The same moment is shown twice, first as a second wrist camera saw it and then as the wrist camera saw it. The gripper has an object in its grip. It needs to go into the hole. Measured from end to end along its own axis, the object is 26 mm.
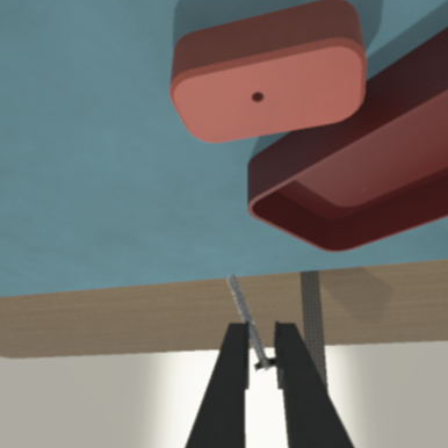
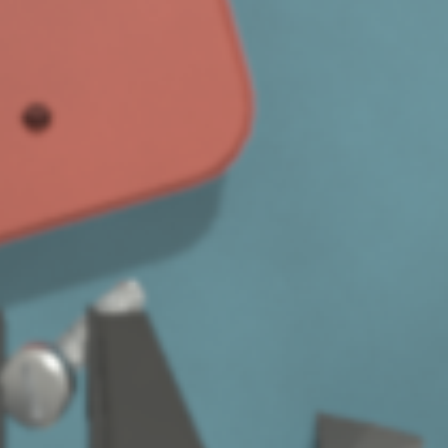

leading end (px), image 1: x=231, y=277
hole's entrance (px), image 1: x=257, y=97
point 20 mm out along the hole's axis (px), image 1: x=258, y=141
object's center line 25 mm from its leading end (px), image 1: x=265, y=364
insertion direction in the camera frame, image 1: [0.00, -0.93, 0.38]
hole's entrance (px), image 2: x=36, y=119
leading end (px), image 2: x=129, y=296
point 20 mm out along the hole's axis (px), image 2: x=36, y=141
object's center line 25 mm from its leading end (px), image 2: x=37, y=384
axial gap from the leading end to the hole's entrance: 71.5 mm
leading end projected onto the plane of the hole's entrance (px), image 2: x=97, y=162
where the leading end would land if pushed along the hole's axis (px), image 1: x=233, y=83
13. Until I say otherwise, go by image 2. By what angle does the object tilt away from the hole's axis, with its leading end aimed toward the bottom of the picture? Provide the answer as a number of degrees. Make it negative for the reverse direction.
-1
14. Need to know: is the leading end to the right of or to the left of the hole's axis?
right
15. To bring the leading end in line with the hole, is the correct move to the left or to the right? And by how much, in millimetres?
left, 8.8 mm
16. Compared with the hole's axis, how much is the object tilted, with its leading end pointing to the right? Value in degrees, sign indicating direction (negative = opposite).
20
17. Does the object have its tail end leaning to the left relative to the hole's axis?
yes
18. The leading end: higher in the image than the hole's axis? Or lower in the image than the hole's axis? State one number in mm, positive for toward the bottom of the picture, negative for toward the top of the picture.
6.0
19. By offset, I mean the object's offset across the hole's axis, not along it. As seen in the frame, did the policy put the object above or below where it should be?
Below
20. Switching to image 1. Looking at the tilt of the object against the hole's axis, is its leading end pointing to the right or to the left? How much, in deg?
left, 20 degrees
